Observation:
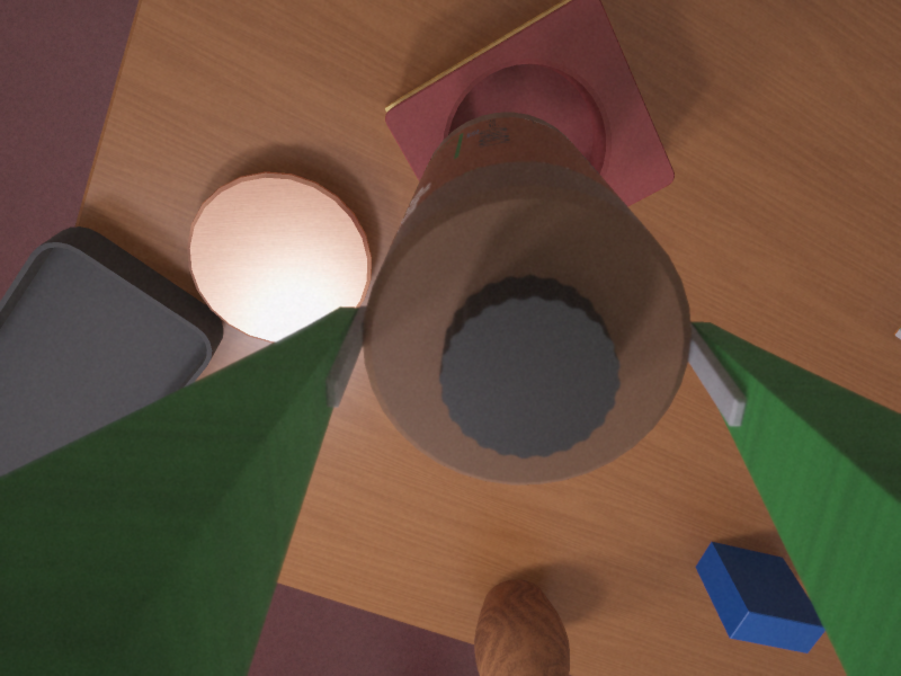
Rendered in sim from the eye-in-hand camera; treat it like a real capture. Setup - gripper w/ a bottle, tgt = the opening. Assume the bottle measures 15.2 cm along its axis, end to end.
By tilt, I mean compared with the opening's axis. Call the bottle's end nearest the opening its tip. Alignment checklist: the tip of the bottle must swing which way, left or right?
left
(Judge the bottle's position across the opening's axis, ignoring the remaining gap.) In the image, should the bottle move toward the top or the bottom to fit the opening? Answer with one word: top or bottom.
top
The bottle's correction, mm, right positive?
11.9 mm
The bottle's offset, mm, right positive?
-11.9 mm
